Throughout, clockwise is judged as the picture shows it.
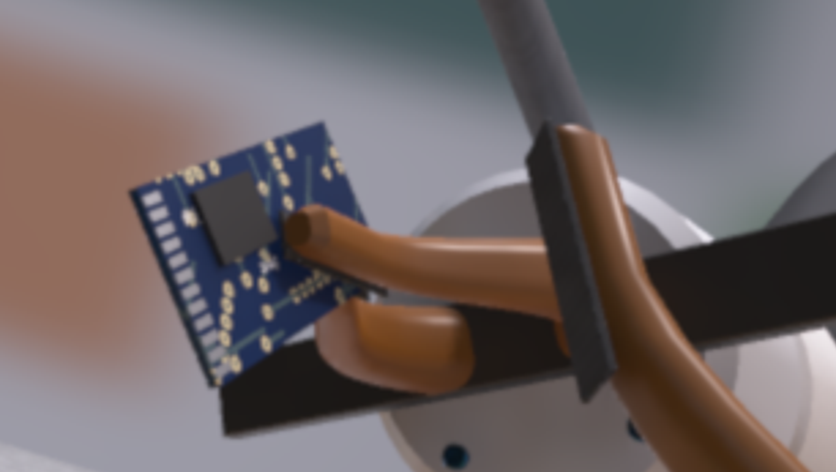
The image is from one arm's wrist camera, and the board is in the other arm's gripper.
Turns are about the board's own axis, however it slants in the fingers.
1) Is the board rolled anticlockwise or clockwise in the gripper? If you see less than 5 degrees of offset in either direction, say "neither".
neither
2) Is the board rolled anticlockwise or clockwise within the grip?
Anticlockwise
